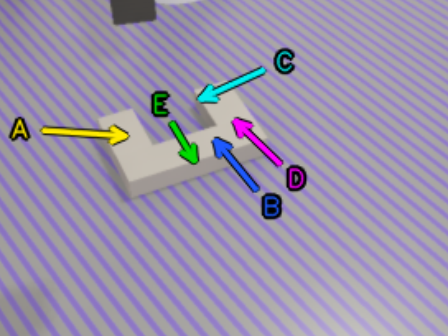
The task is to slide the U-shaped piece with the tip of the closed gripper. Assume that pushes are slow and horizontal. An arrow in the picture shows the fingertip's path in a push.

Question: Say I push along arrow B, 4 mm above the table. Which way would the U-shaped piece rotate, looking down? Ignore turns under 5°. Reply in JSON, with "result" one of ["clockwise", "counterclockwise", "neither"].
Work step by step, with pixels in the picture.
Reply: The push goes from (255, 189) to (216, 141).
In the picture, it goes mostly up.
The center of mass is at (184, 141).
The push's line passes right of the center of mass.
Pushing up, right of the center of mass, turns it counterclockwise.
Answer: {"result": "counterclockwise"}
